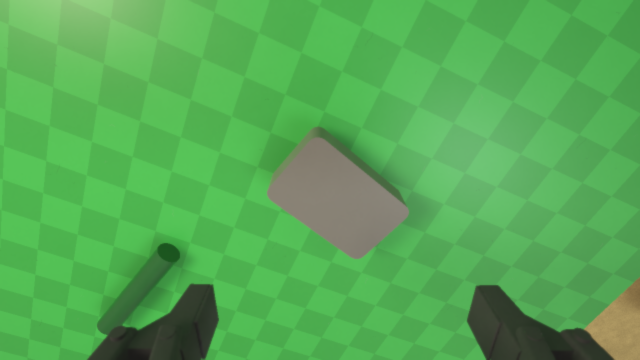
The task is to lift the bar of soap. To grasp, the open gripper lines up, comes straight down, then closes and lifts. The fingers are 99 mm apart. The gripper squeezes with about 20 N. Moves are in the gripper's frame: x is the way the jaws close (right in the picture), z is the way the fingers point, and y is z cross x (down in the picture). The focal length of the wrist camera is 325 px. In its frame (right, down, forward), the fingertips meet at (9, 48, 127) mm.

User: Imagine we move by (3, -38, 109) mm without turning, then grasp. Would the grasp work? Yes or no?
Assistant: No

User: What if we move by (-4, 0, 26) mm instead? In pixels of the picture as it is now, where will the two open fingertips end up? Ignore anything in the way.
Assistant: (223, 259) and (437, 260)

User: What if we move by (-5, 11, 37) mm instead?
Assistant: (230, 263) and (426, 264)
